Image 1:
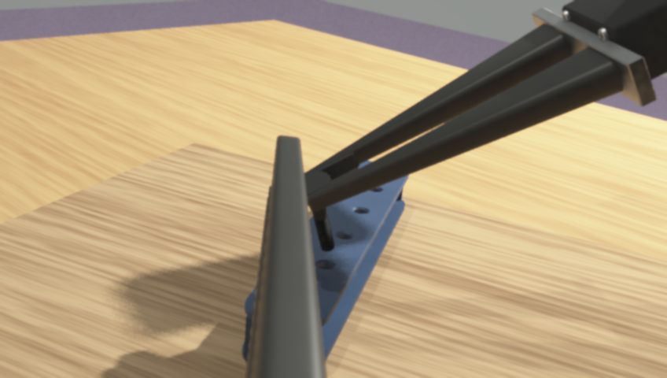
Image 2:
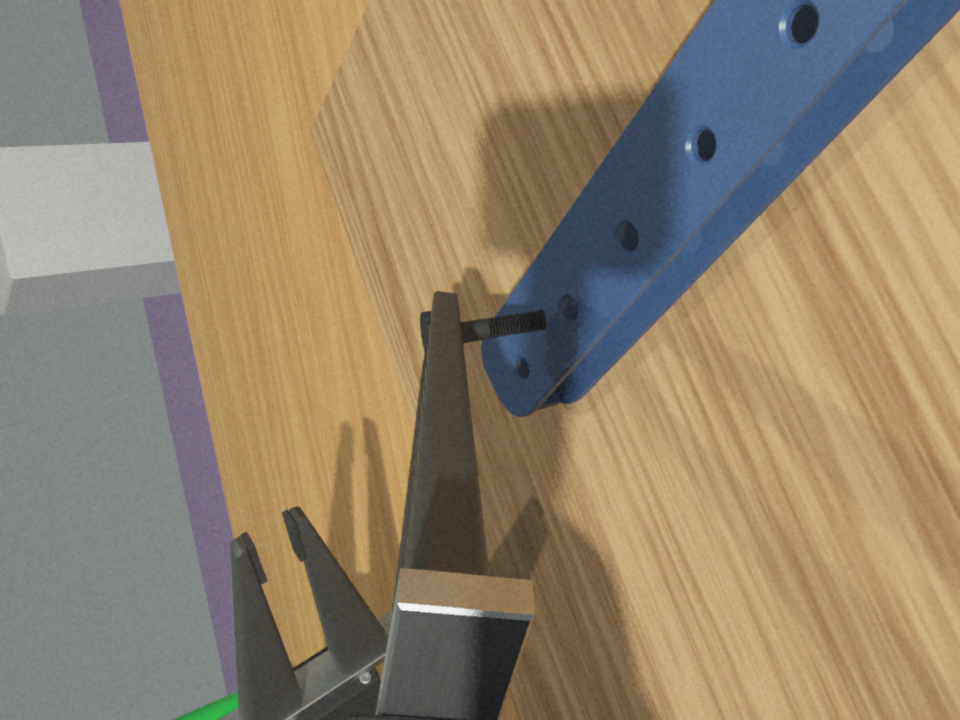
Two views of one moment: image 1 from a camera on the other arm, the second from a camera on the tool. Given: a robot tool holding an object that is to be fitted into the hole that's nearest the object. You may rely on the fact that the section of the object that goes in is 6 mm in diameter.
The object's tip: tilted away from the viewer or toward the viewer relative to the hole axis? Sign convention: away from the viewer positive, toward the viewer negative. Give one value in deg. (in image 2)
-20
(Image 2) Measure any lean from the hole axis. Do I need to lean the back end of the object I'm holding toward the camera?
Yes.
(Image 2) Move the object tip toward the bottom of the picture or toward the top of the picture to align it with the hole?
Up
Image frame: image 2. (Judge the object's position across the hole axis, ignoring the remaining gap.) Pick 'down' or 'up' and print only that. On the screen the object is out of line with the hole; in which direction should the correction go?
up
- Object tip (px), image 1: [328, 247]
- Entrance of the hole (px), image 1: [325, 264]
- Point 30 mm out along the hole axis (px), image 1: [331, 198]
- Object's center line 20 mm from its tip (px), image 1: [318, 209]
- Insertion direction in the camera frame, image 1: [-0.09, 0.93, 0.36]
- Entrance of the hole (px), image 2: [567, 310]
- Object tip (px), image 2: [543, 319]
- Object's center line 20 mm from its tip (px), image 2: [474, 330]
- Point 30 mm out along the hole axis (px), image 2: [480, 327]
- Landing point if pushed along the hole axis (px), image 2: [567, 314]
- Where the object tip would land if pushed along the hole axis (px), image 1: [326, 266]
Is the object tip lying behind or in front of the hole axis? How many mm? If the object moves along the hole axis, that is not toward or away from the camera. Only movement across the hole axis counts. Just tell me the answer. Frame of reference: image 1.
In front, 1 mm
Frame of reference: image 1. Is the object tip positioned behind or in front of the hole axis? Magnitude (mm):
In front, 1 mm
